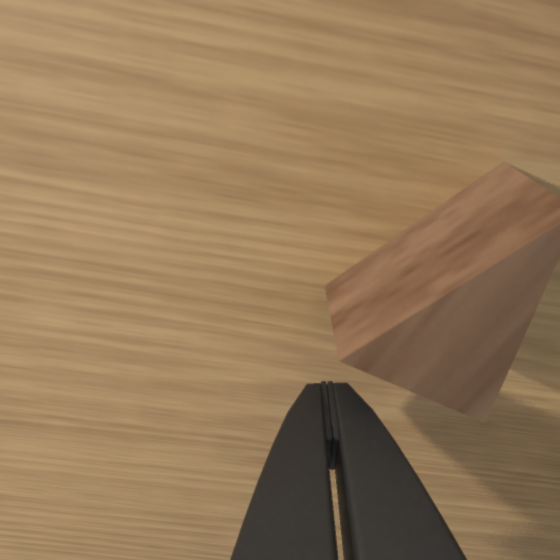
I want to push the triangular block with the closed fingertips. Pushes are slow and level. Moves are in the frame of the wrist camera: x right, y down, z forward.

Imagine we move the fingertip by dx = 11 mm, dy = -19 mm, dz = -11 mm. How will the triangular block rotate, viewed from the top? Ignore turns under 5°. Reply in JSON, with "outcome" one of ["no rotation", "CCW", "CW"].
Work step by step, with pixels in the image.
The push goes from [325, 398] to [382, 322].
In the image, it goes mostly up.
The center of mass is at [438, 300]. Projected to the push's height, it's at [446, 313].
The push's line passes left of the center of mass.
Pushing up, left of the center of mass, turns it clockwise.
Answer: {"outcome": "CW"}

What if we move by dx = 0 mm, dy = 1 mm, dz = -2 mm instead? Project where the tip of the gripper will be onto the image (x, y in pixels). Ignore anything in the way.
[325, 403]

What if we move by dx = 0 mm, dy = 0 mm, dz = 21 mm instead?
[317, 379]
